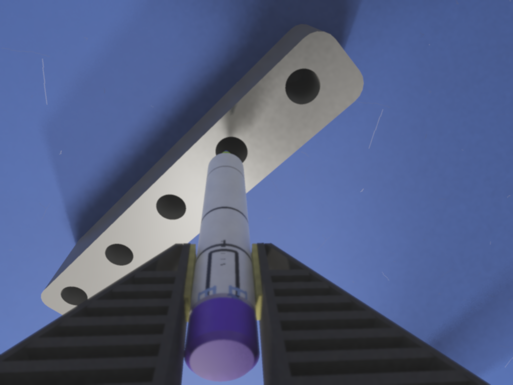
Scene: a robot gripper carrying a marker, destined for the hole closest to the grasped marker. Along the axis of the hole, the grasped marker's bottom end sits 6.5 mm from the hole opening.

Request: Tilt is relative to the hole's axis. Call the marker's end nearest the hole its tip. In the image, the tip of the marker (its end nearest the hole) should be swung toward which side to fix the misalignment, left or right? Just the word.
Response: right
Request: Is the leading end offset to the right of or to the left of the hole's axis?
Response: Left
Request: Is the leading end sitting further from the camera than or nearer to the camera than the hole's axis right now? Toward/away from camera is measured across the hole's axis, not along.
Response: Nearer
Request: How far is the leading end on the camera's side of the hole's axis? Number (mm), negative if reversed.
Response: 2.4
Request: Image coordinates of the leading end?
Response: (226, 151)
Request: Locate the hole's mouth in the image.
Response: (231, 152)
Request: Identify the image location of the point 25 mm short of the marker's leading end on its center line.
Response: (225, 181)
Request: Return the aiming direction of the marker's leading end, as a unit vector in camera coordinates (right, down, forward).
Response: [-0.07, -0.48, 0.88]
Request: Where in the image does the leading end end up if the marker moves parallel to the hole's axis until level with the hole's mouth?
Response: (227, 145)
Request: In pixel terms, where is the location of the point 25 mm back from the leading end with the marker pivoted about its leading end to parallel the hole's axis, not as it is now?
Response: (222, 181)
